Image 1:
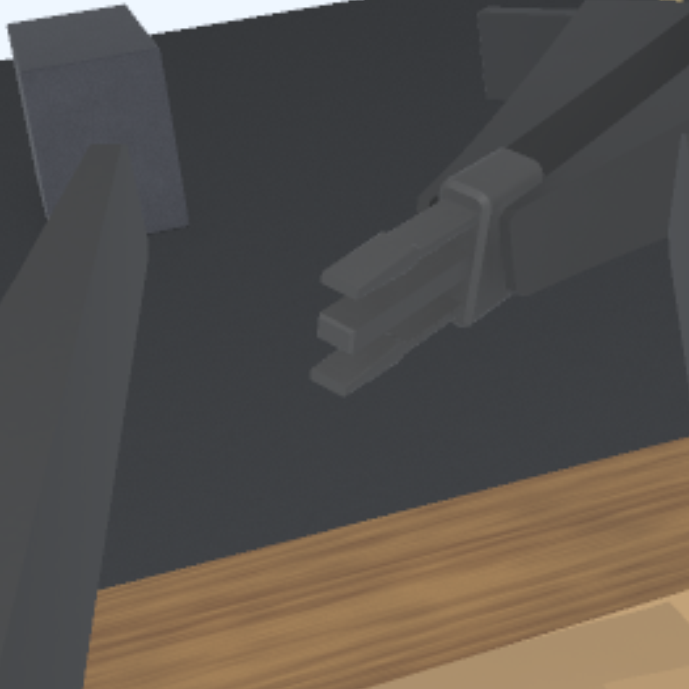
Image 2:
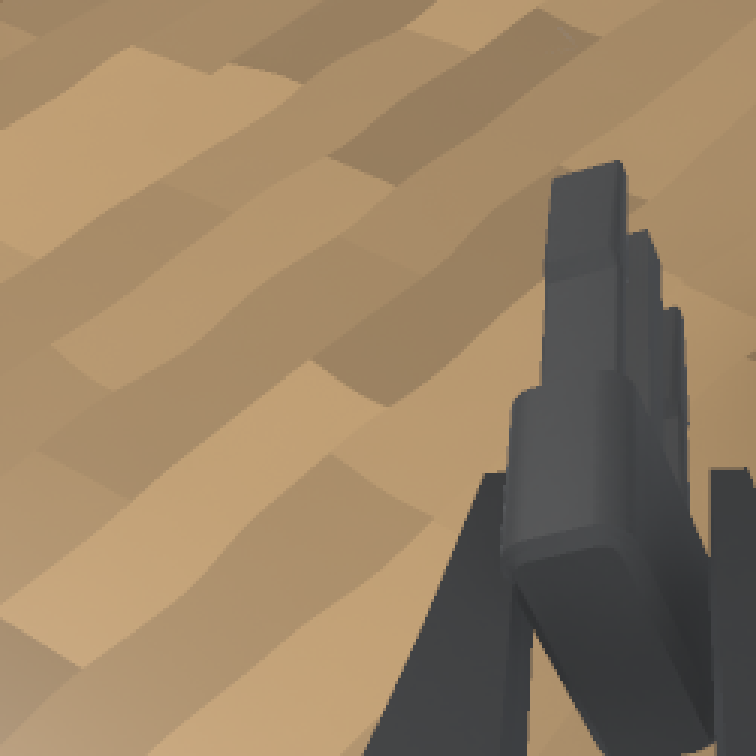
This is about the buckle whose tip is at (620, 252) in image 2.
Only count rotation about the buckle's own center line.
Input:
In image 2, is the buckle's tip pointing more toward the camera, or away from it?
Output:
Away
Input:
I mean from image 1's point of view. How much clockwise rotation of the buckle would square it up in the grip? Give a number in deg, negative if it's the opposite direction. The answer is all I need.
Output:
-17
